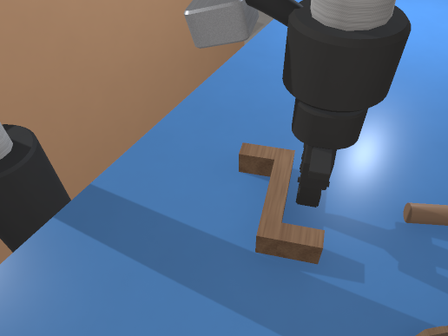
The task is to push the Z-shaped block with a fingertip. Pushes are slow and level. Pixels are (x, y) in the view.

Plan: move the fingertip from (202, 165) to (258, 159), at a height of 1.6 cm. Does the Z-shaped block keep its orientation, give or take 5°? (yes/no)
no
